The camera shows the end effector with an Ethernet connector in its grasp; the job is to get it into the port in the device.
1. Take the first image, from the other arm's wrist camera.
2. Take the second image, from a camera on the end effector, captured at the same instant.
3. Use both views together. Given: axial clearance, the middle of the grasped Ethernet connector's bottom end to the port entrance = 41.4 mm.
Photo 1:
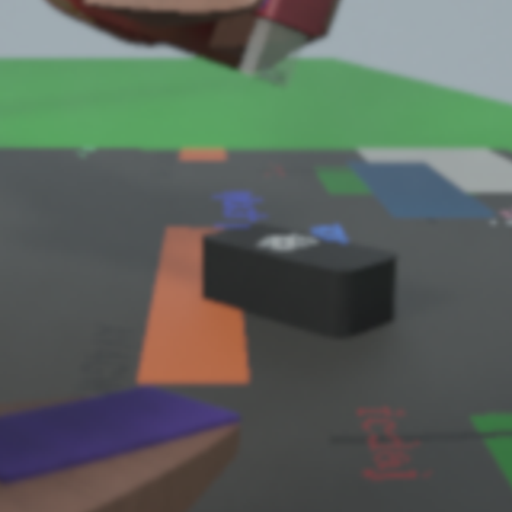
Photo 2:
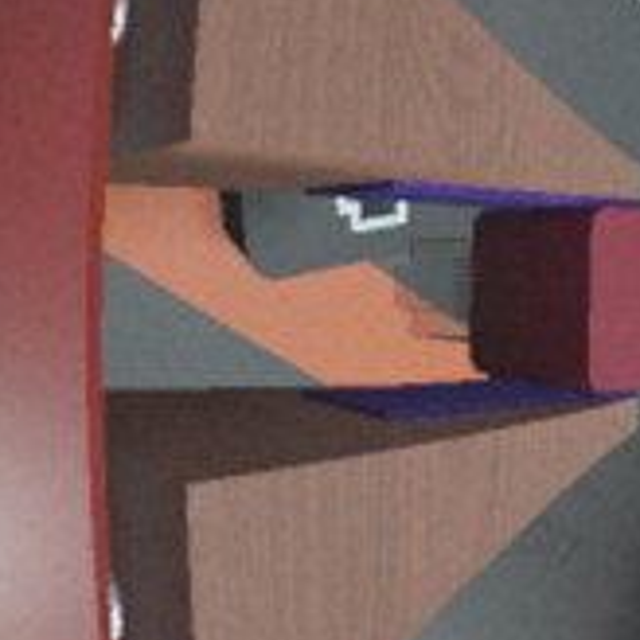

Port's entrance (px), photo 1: (289, 242)
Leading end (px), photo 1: (263, 80)
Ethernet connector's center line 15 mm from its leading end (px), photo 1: (283, 26)
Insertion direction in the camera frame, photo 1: [0.00, 1.00, 0.09]
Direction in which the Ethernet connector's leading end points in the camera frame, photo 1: [-0.35, 0.94, 0.07]
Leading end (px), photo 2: (430, 287)
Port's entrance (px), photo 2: (377, 183)
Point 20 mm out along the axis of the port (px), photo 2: (430, 220)
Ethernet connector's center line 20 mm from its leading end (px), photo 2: (540, 294)
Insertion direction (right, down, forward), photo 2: [-0.53, -0.32, 0.79]
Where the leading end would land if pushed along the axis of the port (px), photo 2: (319, 194)
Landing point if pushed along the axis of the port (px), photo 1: (261, 236)
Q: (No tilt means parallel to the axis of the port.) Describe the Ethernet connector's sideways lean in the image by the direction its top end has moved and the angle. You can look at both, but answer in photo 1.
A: Right, 20°
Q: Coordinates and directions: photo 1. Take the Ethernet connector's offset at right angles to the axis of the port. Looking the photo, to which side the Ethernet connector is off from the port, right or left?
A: Left
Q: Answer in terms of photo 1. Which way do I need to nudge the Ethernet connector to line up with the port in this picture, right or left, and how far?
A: Right, 7 mm
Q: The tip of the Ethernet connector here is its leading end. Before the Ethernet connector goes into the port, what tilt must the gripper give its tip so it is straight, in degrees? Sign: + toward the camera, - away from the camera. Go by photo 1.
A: -3°
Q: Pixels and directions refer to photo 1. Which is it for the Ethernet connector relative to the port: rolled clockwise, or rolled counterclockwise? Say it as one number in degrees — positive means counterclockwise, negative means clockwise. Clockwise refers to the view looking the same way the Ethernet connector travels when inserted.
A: -14
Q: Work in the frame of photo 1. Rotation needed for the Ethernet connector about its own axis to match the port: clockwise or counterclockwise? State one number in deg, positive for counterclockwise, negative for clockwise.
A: 14
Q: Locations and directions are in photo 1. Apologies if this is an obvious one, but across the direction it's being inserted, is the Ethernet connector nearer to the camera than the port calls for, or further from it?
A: further
